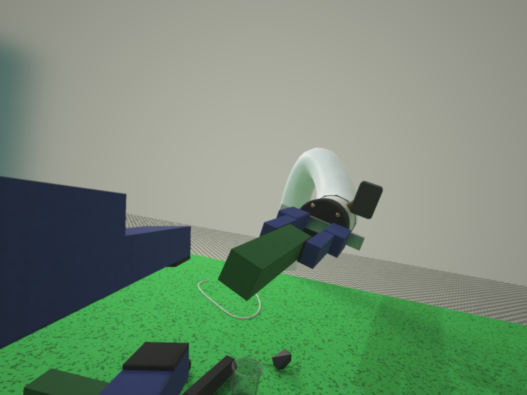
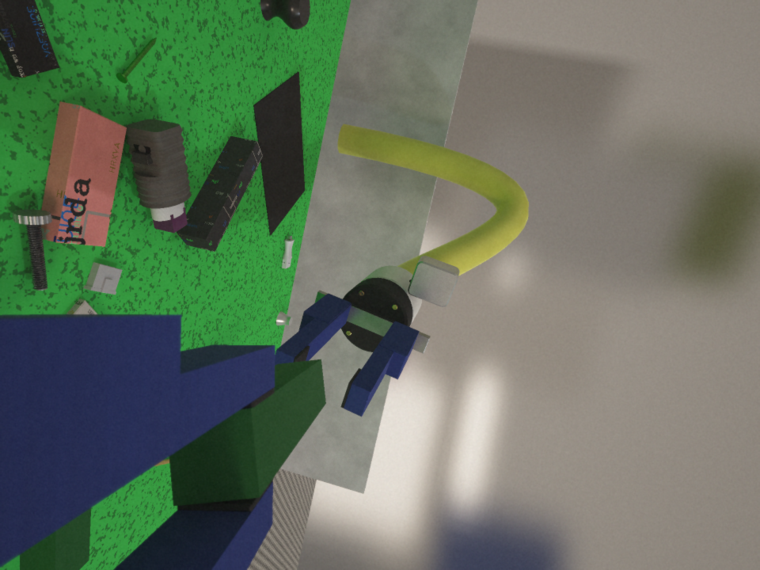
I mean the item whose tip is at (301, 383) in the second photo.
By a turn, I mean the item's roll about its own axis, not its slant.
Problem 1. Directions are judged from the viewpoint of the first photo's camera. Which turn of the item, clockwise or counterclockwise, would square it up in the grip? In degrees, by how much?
7° counterclockwise
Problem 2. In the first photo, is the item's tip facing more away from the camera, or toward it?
toward
